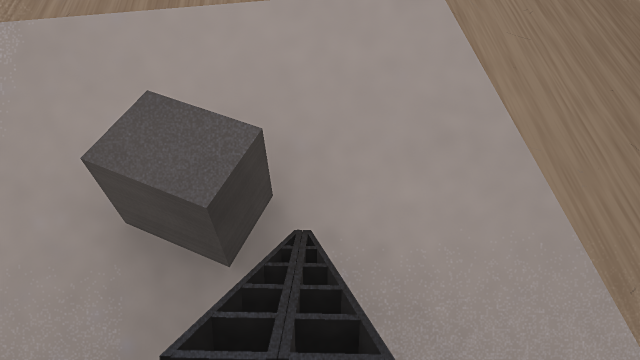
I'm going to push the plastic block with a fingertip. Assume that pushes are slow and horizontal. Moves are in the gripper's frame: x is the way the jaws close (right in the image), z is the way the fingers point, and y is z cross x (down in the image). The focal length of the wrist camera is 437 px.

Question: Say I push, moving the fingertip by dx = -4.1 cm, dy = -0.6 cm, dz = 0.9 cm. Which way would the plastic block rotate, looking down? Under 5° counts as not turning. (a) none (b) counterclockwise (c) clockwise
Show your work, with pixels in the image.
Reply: The push goes from (302, 235) to (190, 207).
In the image, it goes mostly left.
The center of mass is at (188, 179). Projected to the push's height, it's at (193, 190).
The push's line passes below the center of mass.
Pushing left, below the center of mass, turns it clockwise.
Answer: c

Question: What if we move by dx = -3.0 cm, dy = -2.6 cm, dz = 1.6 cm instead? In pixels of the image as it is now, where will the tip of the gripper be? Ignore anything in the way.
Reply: (223, 150)
